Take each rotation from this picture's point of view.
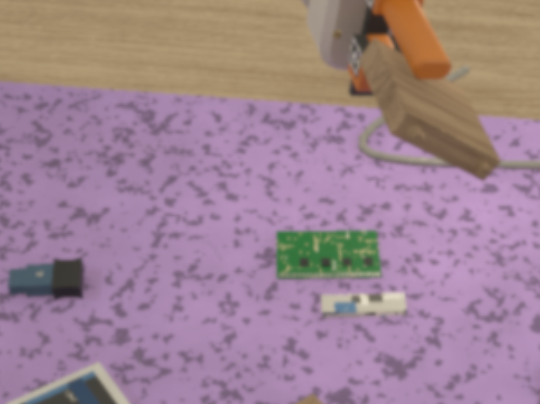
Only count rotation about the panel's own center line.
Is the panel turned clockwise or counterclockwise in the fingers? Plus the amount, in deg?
Clockwise, 26°
